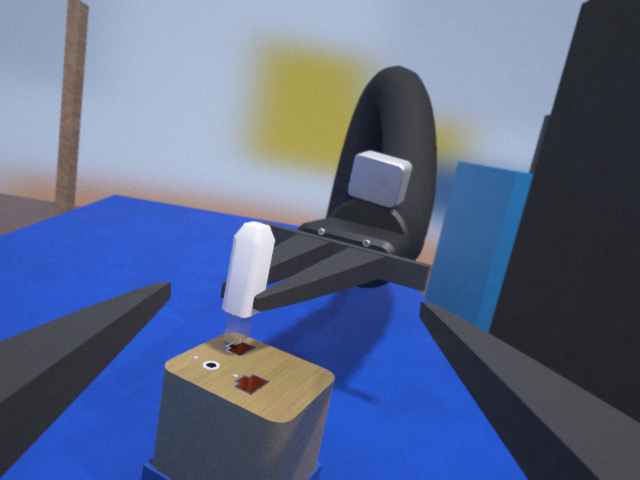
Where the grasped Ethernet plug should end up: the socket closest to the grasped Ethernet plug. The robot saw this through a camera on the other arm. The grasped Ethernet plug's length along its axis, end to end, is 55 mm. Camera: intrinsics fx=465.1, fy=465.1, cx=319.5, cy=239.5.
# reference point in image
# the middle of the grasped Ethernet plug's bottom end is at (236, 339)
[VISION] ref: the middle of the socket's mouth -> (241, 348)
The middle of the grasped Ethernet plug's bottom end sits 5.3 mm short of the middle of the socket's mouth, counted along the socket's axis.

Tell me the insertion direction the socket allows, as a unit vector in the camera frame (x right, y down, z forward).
[-0.18, 0.96, 0.21]
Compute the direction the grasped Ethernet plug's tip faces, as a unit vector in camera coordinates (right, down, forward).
[-0.20, 0.95, 0.22]
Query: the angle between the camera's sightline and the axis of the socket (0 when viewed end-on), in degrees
63 degrees
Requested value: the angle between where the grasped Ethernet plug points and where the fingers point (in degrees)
90 degrees
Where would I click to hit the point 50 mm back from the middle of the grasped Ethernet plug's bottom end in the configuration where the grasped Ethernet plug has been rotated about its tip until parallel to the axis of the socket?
(253, 236)
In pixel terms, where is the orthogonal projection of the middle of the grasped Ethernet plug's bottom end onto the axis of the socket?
(242, 338)
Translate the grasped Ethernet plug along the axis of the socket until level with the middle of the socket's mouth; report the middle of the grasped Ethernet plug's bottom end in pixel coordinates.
(235, 349)
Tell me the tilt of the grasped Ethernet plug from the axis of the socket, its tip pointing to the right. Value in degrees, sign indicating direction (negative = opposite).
-1
